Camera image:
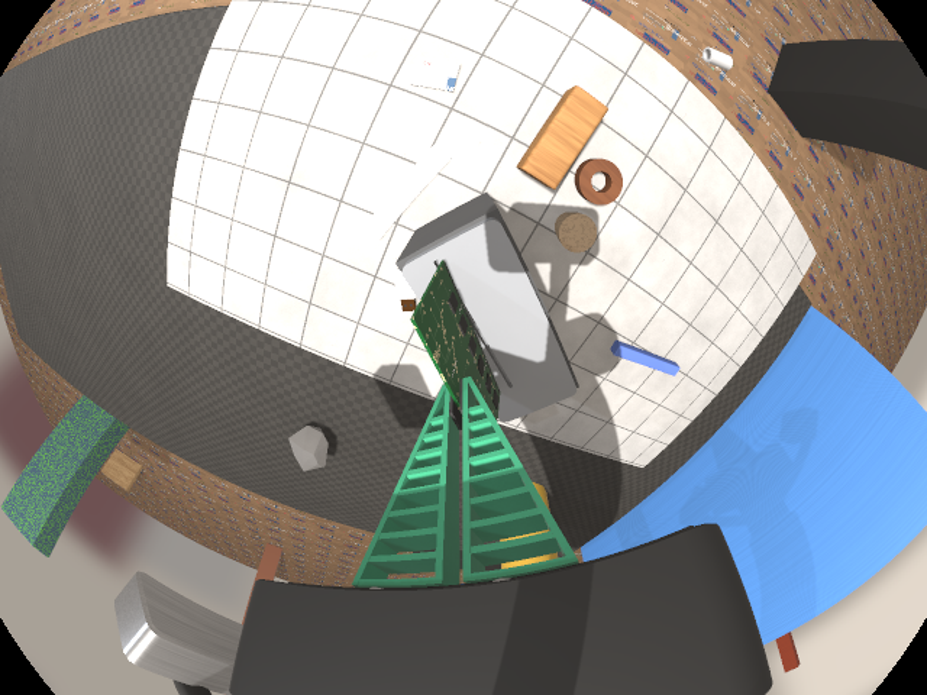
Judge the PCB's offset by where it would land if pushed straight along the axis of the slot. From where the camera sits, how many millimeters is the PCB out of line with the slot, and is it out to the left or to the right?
2.0 mm, to the left
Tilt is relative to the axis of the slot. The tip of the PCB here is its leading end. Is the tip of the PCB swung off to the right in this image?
Yes.
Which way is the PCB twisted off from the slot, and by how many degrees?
Clockwise, 8°
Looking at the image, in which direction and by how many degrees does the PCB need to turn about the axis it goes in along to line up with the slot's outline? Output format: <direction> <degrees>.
counterclockwise 8
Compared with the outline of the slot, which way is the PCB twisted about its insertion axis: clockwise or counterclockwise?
It's twisted clockwise.
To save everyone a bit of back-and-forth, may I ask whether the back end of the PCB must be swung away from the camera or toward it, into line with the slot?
Toward
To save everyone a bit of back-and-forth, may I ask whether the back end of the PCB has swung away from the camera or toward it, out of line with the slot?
Away
